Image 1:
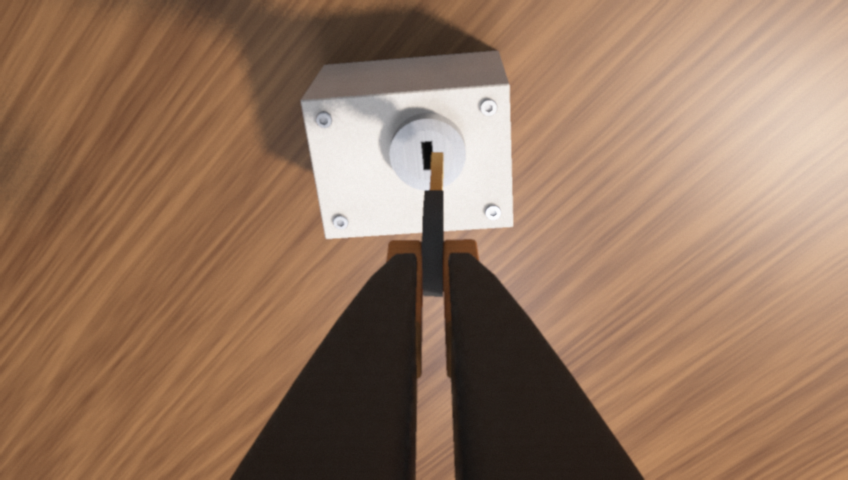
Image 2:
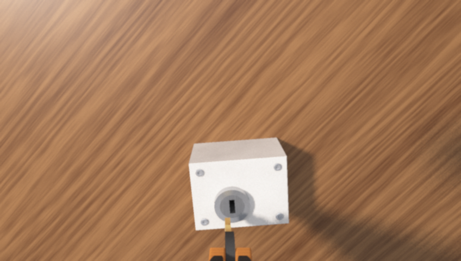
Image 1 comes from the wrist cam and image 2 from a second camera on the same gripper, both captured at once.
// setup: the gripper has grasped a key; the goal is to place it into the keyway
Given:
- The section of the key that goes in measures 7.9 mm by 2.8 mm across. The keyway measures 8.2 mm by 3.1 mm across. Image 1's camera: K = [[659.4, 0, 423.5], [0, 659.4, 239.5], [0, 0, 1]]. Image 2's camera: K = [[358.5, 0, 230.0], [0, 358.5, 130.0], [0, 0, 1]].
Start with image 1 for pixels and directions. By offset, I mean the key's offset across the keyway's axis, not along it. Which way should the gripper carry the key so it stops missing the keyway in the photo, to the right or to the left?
It should carry it to the left.
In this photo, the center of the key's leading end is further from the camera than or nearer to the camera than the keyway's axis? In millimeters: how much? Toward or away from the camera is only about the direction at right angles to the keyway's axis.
Nearer, 3.0 mm
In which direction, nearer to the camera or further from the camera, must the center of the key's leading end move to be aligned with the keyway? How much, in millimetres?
Further, 3.0 mm
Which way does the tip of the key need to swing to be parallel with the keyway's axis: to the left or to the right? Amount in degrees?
Left, 0.6 deg
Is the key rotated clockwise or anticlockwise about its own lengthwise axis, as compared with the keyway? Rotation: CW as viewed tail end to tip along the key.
Clockwise
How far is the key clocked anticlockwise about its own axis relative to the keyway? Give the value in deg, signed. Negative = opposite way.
-4.1
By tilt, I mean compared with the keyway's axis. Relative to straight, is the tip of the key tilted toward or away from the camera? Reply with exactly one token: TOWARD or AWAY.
TOWARD
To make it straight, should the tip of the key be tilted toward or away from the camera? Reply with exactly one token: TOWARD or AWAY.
AWAY
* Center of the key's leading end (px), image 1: (438, 161)
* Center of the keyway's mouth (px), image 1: (427, 155)
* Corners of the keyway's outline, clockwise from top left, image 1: (420, 141), (432, 140), (434, 169), (423, 170)
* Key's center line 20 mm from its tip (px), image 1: (436, 202)
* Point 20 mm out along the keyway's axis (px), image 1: (425, 186)
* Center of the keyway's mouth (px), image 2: (232, 206)
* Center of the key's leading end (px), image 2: (227, 221)
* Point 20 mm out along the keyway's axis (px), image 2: (233, 224)
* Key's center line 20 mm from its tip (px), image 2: (228, 239)
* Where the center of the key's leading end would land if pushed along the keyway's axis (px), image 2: (227, 211)
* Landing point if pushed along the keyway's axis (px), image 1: (438, 145)
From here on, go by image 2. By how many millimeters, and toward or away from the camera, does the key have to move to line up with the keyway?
2.8 mm toward the camera.
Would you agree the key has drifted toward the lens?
No
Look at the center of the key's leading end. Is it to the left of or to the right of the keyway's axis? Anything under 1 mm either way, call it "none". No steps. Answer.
Left
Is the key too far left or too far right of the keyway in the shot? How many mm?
Left, 3.0 mm
